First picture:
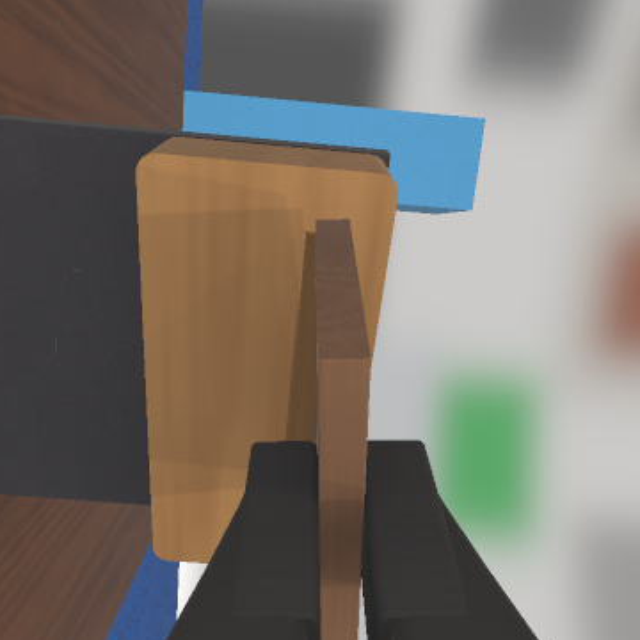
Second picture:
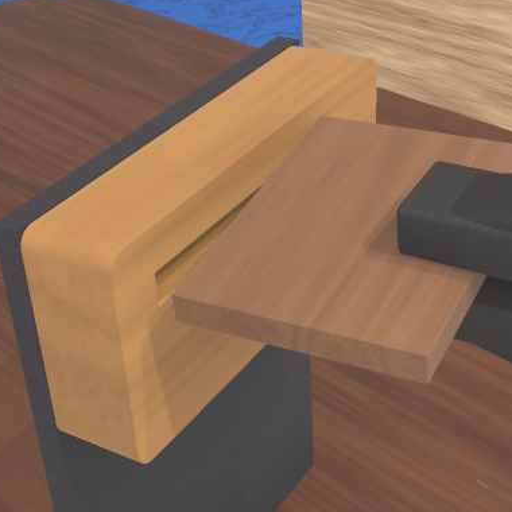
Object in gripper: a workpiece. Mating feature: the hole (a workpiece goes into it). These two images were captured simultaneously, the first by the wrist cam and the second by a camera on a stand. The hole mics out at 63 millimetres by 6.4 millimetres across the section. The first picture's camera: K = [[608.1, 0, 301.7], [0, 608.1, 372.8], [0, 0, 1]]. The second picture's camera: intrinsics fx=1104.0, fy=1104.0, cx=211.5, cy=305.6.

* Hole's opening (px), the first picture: (307, 381)
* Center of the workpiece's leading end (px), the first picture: (331, 370)
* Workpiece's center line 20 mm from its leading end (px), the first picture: (334, 433)
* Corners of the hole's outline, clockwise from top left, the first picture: (305, 233), (340, 236), (309, 497), (282, 495)
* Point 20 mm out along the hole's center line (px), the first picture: (307, 435)
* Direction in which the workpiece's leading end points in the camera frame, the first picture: [0.01, -0.55, 0.84]
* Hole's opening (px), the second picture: (250, 211)
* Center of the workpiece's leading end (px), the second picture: (254, 209)
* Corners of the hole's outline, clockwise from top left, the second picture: (156, 274), (326, 134), (327, 160), (160, 303)
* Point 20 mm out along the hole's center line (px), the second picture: (340, 233)
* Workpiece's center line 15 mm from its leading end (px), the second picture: (326, 223)
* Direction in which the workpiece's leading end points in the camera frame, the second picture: [-0.87, -0.21, 0.45]
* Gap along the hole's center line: 4 mm
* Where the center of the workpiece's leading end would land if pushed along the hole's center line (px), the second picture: (234, 204)
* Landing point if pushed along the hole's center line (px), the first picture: (330, 360)
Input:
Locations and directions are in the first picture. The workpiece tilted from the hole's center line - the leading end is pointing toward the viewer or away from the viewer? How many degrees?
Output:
4° toward
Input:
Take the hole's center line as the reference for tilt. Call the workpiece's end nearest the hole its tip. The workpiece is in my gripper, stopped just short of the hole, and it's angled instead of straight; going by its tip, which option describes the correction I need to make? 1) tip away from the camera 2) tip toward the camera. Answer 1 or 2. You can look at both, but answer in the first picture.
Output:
1
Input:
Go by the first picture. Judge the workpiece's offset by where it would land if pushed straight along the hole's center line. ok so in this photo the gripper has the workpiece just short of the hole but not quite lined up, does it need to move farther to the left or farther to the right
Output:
farther to the left
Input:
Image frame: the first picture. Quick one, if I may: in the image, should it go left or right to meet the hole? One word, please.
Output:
left
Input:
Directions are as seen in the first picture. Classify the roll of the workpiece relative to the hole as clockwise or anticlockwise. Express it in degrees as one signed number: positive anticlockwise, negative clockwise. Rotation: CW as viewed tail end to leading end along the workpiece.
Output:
6
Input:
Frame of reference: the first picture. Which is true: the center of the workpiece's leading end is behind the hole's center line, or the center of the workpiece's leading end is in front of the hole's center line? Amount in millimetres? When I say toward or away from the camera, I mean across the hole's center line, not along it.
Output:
5 mm in front
